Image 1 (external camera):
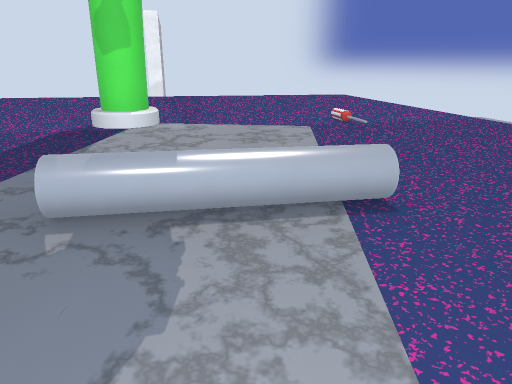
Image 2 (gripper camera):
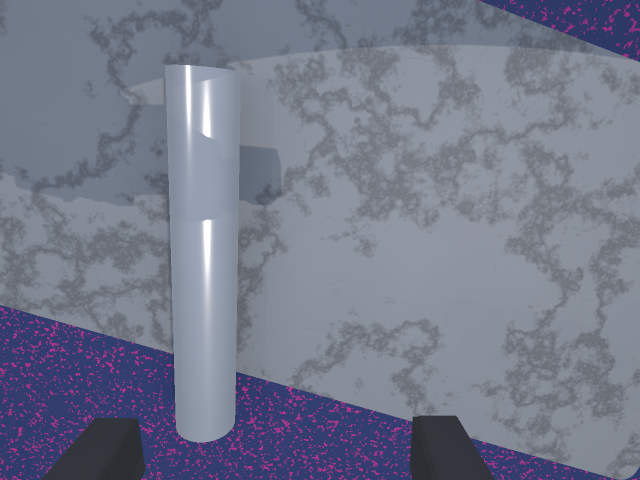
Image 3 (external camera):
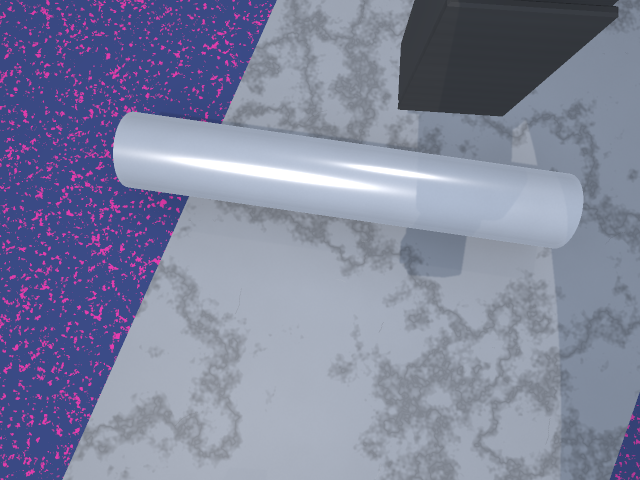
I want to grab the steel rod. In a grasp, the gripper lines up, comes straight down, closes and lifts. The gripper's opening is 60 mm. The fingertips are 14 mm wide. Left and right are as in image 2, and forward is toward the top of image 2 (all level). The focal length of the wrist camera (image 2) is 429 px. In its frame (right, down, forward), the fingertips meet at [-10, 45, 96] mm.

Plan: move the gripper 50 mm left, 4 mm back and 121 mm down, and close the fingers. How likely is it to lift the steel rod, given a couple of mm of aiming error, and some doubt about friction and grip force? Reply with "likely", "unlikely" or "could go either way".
unlikely

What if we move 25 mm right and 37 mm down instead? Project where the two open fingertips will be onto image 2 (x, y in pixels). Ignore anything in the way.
[271, 355] and [467, 354]

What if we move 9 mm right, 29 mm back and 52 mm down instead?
[234, 404] and [401, 402]

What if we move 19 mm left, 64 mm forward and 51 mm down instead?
[120, 138] and [322, 137]
